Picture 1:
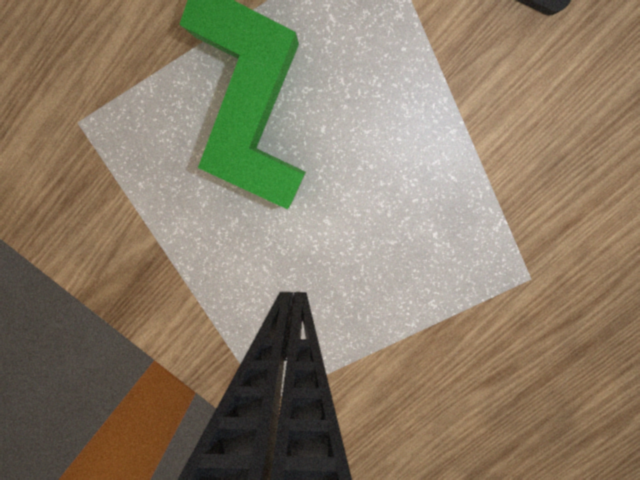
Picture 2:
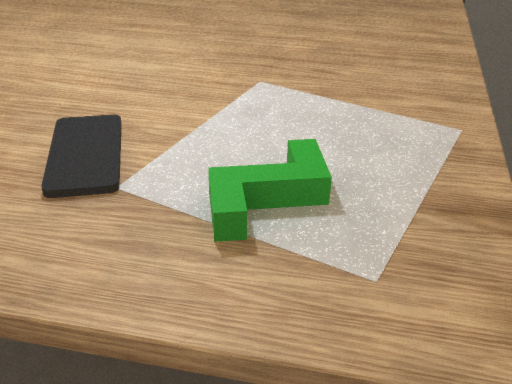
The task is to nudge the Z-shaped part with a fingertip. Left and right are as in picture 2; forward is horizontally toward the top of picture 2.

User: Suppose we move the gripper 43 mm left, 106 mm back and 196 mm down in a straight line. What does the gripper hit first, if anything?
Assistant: The Z-shaped part
